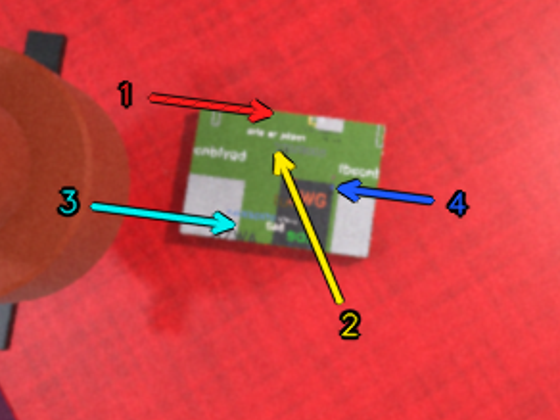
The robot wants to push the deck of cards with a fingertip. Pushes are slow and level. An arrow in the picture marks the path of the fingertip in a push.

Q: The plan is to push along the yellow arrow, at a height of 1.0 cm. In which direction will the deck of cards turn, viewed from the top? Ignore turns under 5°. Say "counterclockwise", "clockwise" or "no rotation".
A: counterclockwise
